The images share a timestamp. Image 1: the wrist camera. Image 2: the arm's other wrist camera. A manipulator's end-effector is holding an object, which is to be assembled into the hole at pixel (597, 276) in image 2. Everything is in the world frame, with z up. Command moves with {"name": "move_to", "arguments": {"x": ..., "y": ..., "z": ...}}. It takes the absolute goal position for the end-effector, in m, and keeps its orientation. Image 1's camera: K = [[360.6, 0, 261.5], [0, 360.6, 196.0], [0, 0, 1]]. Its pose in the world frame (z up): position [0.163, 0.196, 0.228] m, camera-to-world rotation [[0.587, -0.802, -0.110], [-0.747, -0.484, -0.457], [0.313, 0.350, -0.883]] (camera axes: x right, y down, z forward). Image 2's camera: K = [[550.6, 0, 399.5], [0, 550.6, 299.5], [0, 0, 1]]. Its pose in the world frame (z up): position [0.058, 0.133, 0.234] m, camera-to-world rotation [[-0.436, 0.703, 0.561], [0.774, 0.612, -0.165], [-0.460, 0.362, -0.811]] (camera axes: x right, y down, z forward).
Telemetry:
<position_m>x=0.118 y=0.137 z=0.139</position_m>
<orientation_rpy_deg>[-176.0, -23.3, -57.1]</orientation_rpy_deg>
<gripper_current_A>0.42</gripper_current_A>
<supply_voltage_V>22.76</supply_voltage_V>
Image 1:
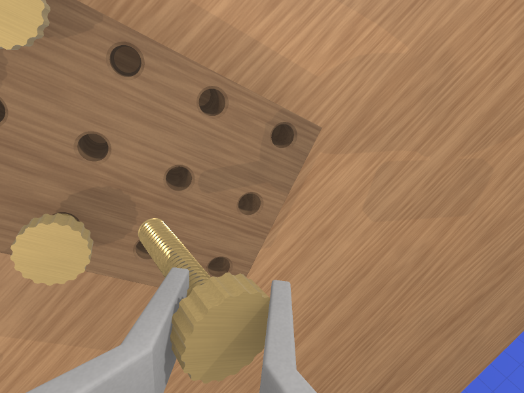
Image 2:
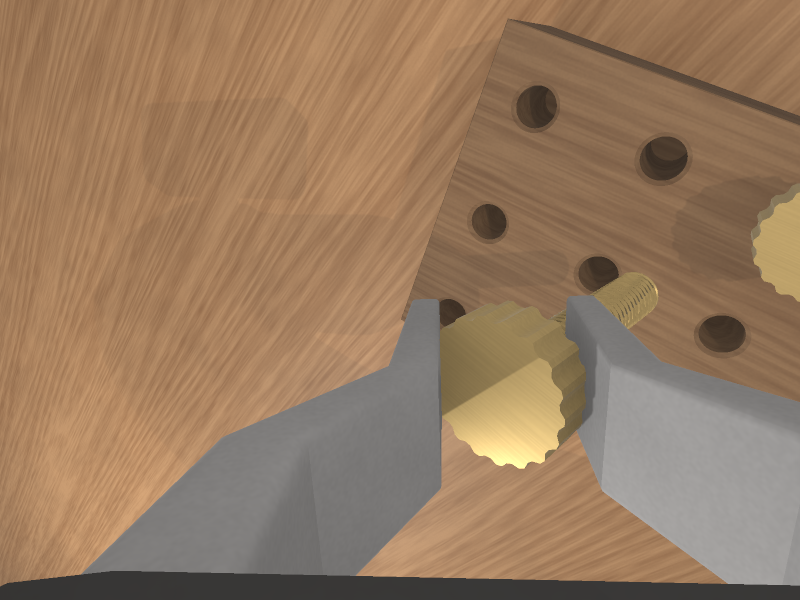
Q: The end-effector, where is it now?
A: x=0.118 y=0.137 z=0.139
